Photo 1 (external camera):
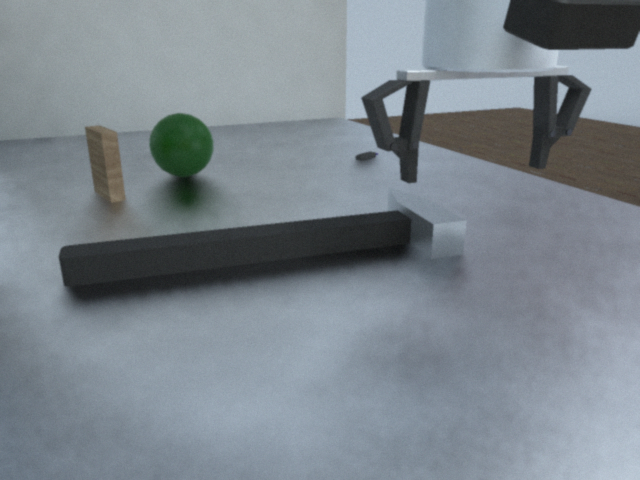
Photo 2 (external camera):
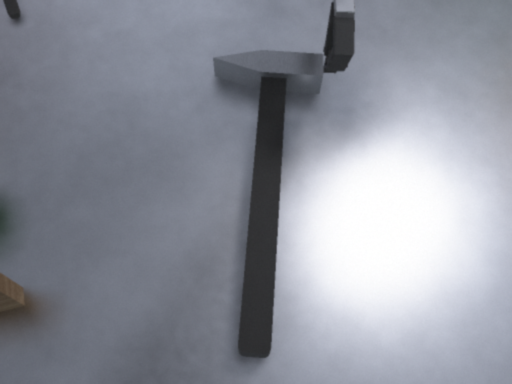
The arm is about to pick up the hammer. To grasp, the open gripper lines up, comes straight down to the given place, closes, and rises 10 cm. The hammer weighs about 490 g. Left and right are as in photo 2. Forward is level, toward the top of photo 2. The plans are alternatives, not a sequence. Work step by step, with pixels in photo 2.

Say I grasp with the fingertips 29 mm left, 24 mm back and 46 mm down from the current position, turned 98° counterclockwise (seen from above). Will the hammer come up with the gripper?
Open fingertips: (237, 83) and (342, 74)
Their height above the table: 13 mm
Way in: clear.
The fingers overlap it by 13 mm from their tips.
Width at the pads: 60 mm
Once gripped, the pads press on it about 15° from head-on.
Weight: about 490 g
Center of mass: (276, 87), 11 mm horizontally from the middle of where it's gripped
The pads can hold that.
Answer: Yes

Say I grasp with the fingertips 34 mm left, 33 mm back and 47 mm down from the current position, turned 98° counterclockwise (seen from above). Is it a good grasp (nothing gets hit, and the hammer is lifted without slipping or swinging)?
Open fingertips: (231, 91) and (338, 82)
Their height above the table: 12 mm
Way in: clear.
The fingers overlap it by 14 mm from their tips.
Width at the pads: 58 mm
Once gripped, the pads press on it about 10° from head-on.
Weight: about 490 g
Center of mass: (276, 87), 18 mm horizontally from the middle of where it's gripped
The pads can hold that.
Answer: Yes

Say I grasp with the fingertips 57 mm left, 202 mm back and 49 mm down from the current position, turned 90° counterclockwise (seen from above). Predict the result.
Open fingertips: (196, 260) and (325, 263)
Their height above the table: 10 mm
Way in: clear.
The fingers overlap it by 9 mm from their tips.
Width at the pads: 23 mm
Once gripped, the pads press on it head-on.
Weight: about 490 g
Center of mass: (276, 87), 169 mm horizontally from the middle of where it's gripped
That's more twist than the pads can resist.
Answer: It swings in the fingers, since they grip too far from its center of mass.

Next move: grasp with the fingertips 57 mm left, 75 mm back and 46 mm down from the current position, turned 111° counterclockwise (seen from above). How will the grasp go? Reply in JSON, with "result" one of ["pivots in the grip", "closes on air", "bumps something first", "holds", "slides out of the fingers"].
Open fingertips: (206, 139) and (312, 108)
Their height above the table: 13 mm
Way in: clear.
The fingers overlap it by 6 mm from their tips.
Width at the pads: 31 mm
Once gripped, the pads press on it about 30° from head-on.
Weight: about 490 g
Center of mass: (276, 87), 39 mm horizontally from the middle of where it's gripped
That's more twist than the pads can resist.
Answer: {"result": "pivots in the grip"}
